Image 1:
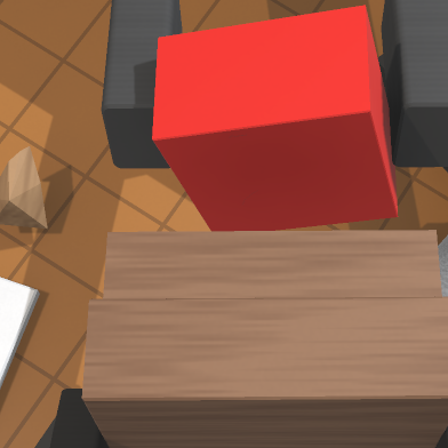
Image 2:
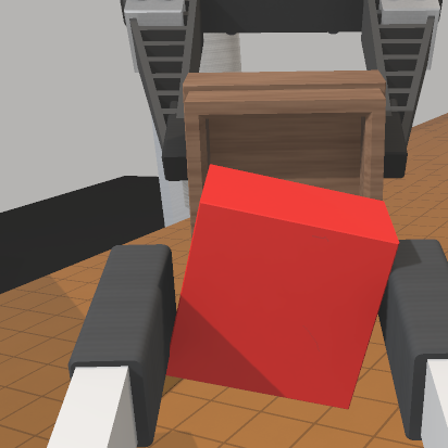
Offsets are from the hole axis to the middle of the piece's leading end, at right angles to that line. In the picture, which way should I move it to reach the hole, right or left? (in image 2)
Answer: right

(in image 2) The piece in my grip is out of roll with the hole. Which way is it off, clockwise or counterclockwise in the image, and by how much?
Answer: Clockwise, by 14°.

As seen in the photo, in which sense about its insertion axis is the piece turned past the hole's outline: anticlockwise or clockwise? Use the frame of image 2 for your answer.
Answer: clockwise

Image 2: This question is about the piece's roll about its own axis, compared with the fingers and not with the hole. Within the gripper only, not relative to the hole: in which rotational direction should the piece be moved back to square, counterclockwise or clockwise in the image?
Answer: Counterclockwise

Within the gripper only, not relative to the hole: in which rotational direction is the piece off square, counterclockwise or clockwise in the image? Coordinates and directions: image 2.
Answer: Clockwise

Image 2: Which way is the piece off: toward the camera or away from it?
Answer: Away from the camera, 5.1 mm.

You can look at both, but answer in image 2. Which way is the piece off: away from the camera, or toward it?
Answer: away

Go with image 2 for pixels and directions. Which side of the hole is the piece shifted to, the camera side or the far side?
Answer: The far side, 5.1 mm.
